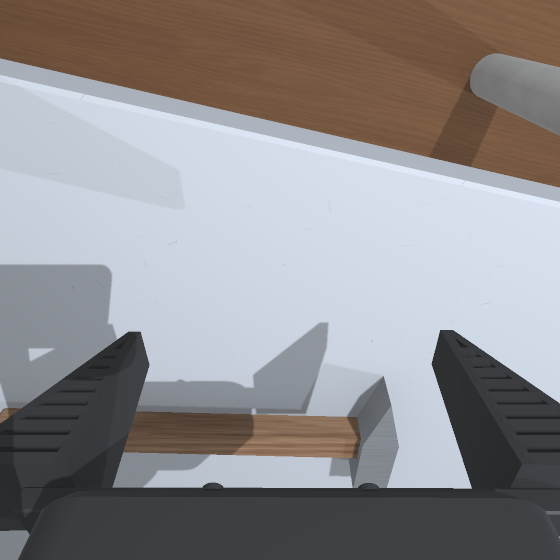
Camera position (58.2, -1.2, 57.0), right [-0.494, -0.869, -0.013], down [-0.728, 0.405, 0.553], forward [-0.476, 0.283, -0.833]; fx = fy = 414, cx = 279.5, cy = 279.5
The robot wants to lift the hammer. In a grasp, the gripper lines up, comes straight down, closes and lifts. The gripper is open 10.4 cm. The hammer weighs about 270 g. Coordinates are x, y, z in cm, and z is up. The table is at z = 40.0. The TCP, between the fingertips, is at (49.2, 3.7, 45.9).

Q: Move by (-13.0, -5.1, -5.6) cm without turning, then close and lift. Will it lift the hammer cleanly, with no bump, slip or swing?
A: No
